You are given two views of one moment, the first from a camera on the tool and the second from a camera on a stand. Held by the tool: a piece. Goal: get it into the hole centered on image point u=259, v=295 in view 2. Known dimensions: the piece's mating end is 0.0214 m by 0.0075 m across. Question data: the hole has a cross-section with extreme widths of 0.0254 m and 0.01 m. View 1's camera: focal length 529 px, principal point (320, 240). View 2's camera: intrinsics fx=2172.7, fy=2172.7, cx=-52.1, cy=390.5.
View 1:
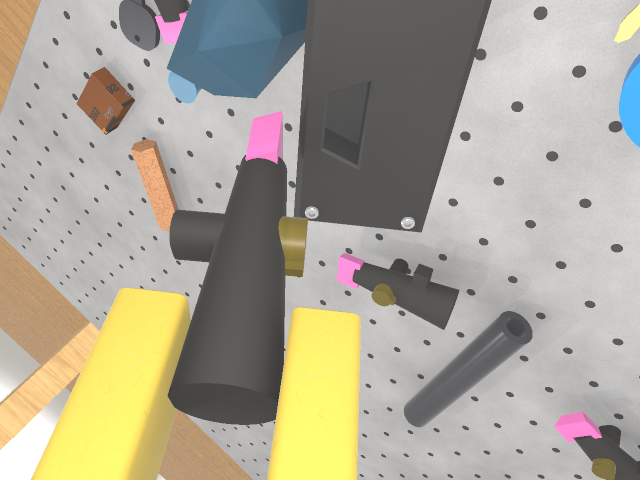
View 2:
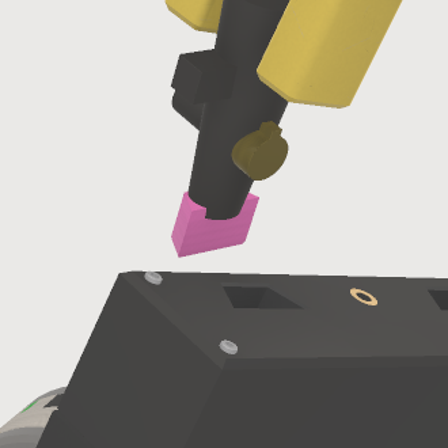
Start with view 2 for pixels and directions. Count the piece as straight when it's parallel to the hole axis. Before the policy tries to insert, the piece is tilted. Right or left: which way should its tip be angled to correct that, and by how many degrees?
Left, 7 degrees
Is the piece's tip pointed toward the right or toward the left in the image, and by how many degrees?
Toward the right, 7°
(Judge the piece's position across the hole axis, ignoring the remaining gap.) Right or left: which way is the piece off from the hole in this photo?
It's off to the left.
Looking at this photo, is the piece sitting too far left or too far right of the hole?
It's sitting too far left.
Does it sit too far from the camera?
Yes.
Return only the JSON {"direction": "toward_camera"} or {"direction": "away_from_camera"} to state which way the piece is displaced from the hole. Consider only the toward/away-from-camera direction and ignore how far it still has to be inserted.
{"direction": "away_from_camera"}
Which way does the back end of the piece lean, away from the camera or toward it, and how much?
Toward the camera, 10 degrees.
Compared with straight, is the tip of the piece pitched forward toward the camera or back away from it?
The tip is pitched back away from the camera.
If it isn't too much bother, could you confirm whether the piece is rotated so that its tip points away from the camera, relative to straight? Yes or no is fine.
Yes
